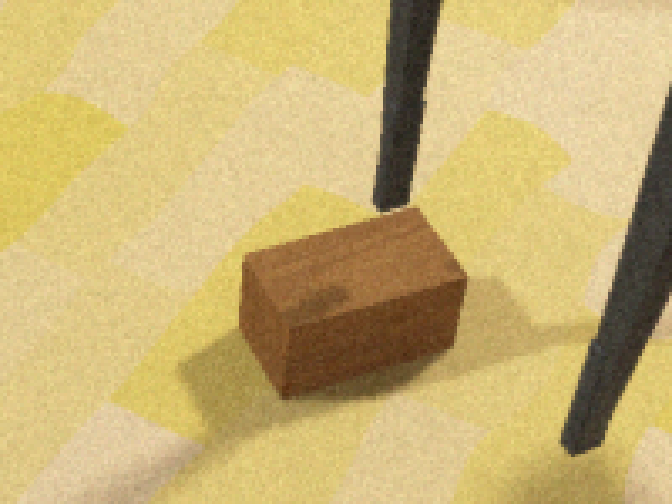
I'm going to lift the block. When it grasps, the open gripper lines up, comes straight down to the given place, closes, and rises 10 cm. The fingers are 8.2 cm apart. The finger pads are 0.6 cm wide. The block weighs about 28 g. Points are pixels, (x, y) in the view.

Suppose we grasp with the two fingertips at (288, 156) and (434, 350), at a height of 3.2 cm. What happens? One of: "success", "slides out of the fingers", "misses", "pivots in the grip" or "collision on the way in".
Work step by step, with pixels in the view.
Way in: clear.
Between the pads: nothing. They close 0.2 cm short of it.
Answer: misses
